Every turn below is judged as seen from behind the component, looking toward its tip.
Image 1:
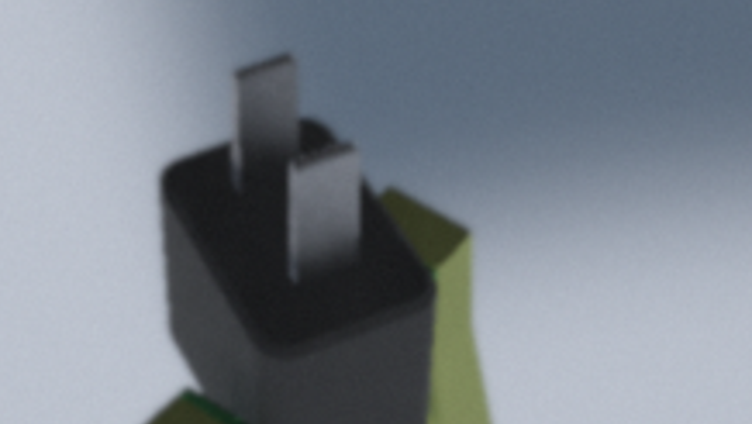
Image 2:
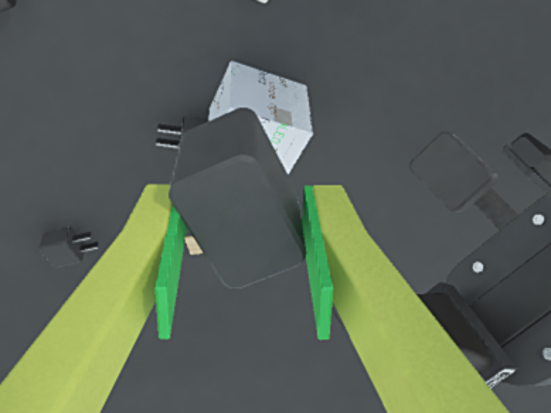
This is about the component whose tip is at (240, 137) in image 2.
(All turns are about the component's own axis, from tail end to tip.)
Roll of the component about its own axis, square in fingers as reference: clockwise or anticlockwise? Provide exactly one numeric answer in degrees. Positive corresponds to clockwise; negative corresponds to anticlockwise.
-26.2
